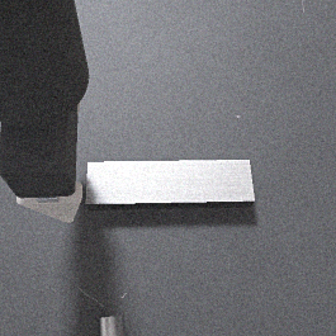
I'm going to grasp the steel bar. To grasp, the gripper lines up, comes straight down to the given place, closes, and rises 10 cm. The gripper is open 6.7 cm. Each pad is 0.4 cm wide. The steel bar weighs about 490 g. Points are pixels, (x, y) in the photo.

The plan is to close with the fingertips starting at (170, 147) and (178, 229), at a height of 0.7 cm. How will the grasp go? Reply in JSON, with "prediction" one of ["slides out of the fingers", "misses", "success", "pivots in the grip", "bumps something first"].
{"prediction": "success"}
